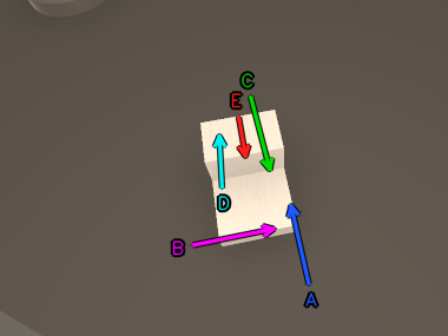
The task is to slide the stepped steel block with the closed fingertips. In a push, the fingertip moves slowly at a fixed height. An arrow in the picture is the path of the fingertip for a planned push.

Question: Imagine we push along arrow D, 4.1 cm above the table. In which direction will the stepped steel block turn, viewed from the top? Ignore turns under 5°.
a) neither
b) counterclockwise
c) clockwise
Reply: c
